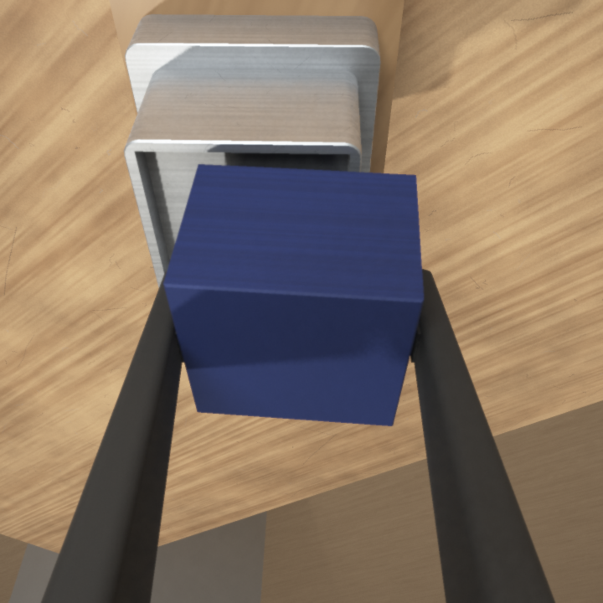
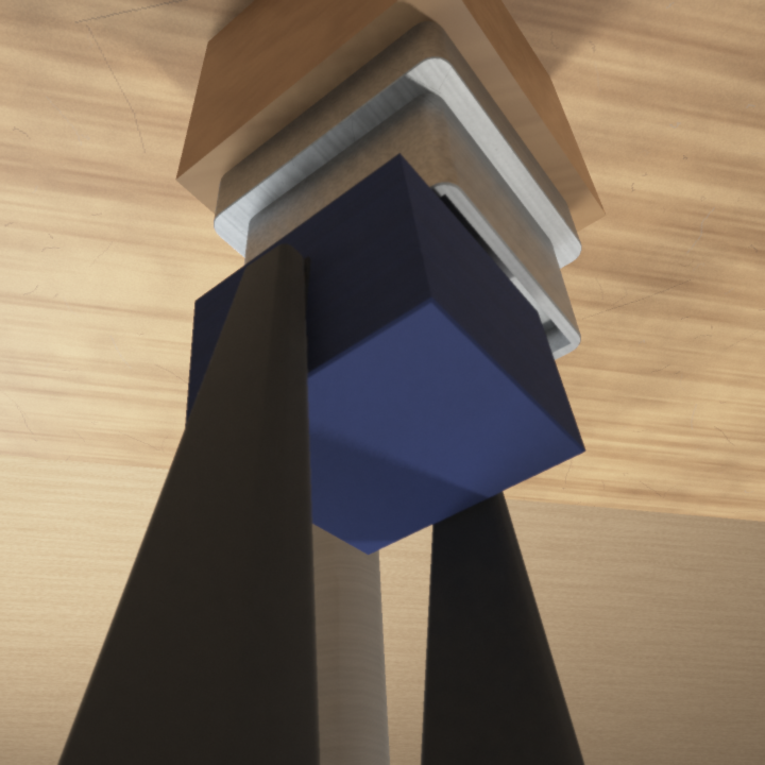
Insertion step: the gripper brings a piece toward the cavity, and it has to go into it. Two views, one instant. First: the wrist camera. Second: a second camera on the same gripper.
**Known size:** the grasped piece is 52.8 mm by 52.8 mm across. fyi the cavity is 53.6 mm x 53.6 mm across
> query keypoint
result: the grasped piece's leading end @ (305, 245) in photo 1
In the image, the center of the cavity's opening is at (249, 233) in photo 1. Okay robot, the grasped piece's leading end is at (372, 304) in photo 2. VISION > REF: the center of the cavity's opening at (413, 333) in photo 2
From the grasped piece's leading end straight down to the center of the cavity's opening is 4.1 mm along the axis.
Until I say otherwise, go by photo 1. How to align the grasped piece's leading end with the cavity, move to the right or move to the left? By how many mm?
15.9 mm left
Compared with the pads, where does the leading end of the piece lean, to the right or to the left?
Right
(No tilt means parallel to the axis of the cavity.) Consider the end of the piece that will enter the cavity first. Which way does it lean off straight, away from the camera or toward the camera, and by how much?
Toward the camera, 2.4°
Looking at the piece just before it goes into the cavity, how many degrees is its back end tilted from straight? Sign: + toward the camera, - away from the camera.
-2.4°
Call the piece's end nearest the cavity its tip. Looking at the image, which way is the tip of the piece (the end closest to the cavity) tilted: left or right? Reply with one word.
right
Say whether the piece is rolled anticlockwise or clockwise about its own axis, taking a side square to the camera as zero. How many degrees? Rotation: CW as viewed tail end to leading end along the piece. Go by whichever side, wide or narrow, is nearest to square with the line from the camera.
3.8° anticlockwise
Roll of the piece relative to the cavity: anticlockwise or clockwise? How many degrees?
0.4° clockwise
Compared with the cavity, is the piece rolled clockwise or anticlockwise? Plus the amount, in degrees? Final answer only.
0.4° clockwise
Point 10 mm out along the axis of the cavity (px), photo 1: (245, 258)
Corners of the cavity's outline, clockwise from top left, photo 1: (134, 151), (350, 154), (340, 299), (169, 295)
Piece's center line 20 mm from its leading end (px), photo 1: (299, 301)
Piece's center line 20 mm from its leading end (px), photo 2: (382, 373)
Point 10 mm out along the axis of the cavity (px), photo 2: (417, 364)
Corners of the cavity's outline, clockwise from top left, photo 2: (248, 322), (445, 193), (571, 343), (390, 435)
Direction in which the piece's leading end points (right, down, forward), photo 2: [-0.10, -0.74, 0.66]
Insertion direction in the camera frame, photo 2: [-0.04, -0.74, 0.67]
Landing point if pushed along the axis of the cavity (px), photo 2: (371, 292)
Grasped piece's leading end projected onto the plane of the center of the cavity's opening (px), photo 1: (306, 235)
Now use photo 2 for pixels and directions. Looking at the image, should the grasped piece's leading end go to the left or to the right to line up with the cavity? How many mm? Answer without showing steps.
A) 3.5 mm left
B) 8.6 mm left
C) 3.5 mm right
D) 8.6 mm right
D
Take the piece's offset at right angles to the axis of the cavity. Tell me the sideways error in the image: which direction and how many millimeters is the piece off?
Left, 8.6 mm
